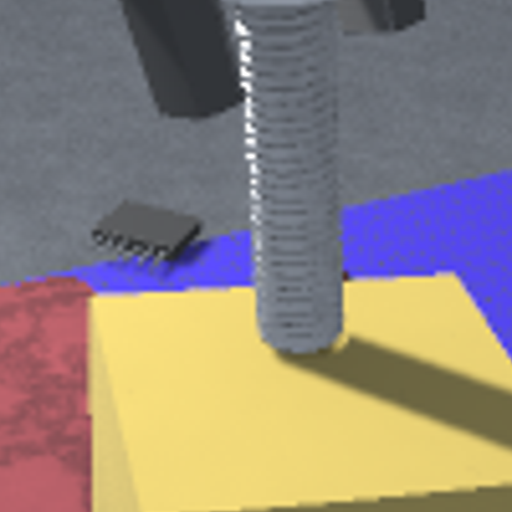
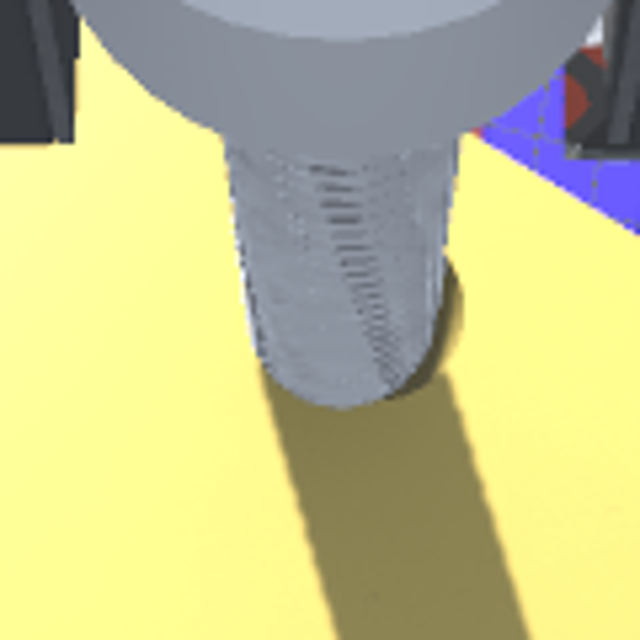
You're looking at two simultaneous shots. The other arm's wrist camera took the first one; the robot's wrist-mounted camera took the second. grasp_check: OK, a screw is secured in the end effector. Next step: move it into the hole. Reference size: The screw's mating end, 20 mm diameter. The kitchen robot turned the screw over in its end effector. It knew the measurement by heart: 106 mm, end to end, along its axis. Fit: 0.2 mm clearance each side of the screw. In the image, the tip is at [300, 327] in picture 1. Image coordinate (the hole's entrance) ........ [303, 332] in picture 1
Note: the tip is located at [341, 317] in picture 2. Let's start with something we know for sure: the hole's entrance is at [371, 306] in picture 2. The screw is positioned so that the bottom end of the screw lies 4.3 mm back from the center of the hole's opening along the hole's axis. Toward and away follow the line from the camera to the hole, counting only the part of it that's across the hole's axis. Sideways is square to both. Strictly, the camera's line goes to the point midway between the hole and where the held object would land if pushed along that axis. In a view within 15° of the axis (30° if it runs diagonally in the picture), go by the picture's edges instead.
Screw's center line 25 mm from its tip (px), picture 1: [296, 234]
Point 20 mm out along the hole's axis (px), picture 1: [309, 255]
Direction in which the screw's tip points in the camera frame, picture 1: [0.06, 0.84, 0.53]
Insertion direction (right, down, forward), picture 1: [-0.04, 0.90, 0.43]
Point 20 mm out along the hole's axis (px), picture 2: [406, 234]
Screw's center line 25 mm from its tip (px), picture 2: [341, 229]
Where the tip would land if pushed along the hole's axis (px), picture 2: [335, 331]
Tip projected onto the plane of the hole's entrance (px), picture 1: [299, 343]
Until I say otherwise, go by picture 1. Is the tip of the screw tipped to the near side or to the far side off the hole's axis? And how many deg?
7° to the far side
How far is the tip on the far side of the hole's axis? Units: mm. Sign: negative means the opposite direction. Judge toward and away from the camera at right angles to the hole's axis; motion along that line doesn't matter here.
-4.9
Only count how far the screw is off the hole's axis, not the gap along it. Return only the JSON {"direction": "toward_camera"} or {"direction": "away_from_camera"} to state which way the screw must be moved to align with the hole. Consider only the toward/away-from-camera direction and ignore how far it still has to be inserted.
{"direction": "away_from_camera"}
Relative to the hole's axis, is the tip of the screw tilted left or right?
Right
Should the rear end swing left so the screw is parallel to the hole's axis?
No
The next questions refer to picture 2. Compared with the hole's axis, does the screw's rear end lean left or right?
Left
